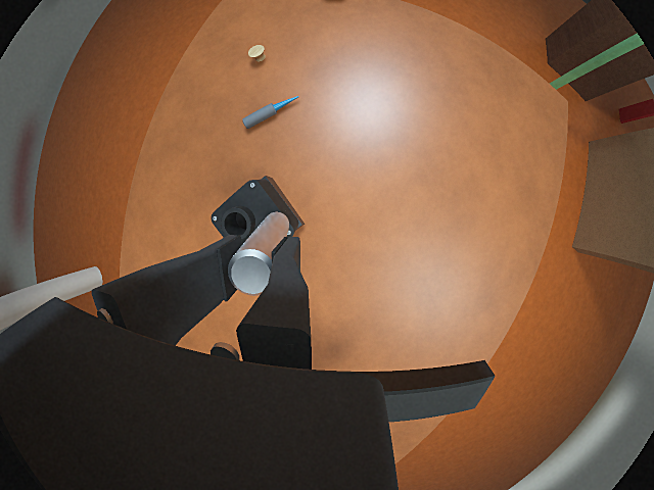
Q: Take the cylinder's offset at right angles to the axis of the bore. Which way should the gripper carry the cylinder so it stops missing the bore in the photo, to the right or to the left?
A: It should carry it to the left.
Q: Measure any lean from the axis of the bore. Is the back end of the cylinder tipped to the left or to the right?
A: right
